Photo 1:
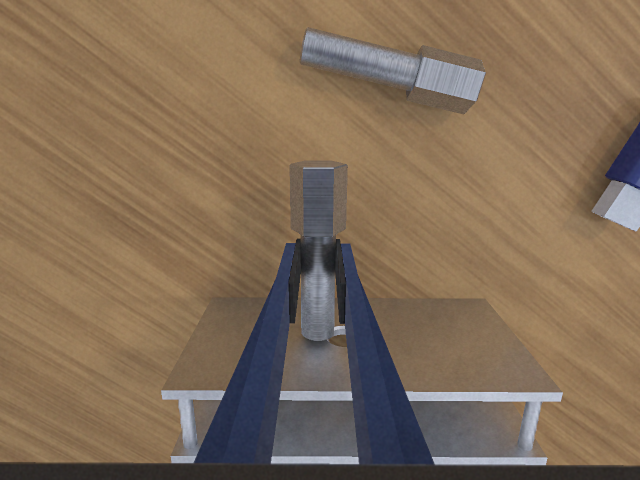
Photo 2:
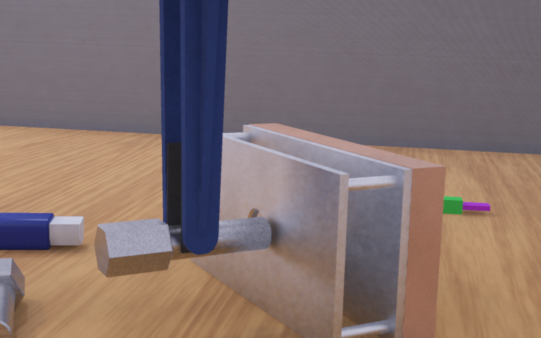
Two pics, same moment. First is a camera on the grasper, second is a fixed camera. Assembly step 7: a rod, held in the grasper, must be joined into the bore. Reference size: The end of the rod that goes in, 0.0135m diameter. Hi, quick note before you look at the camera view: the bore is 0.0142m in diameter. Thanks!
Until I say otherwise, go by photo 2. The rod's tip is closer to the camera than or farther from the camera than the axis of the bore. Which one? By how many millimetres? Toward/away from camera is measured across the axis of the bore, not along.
Closer, 11 mm
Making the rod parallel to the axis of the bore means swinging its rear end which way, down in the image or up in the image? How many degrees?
0°
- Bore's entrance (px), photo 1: (344, 335)
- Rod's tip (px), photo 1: (317, 332)
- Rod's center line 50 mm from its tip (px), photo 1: (318, 215)
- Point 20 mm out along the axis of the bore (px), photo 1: (346, 292)
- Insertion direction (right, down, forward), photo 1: [-0.01, 0.95, 0.32]
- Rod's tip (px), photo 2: (264, 232)
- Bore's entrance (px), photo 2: (255, 227)
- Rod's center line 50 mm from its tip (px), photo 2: (150, 245)
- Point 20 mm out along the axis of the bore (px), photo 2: (213, 231)
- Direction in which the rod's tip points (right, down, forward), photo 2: [0.88, -0.06, 0.47]
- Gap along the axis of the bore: 2 mm
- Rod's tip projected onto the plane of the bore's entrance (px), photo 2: (268, 232)
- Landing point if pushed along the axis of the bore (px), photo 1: (317, 336)
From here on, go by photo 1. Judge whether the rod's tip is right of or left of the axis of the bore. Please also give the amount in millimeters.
Left, 11 mm
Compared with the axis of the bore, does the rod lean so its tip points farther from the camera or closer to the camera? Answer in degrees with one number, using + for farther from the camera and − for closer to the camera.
0
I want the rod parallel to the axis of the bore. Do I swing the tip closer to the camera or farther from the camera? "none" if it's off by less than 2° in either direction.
none
